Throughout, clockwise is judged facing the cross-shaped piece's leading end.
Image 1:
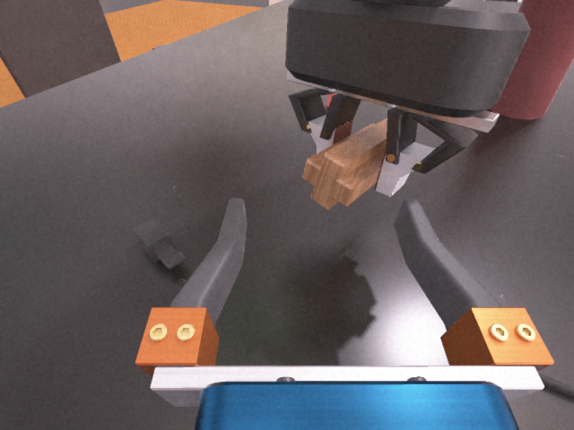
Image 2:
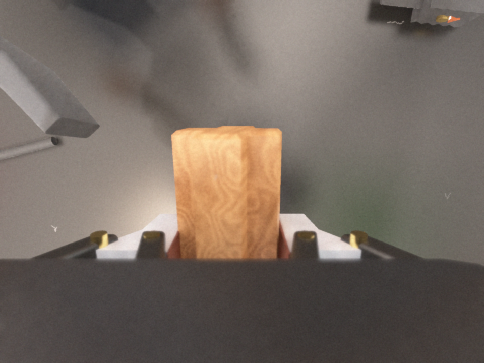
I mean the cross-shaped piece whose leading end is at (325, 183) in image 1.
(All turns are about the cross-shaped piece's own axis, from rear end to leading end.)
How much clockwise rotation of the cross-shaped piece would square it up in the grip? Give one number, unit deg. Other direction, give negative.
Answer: -10
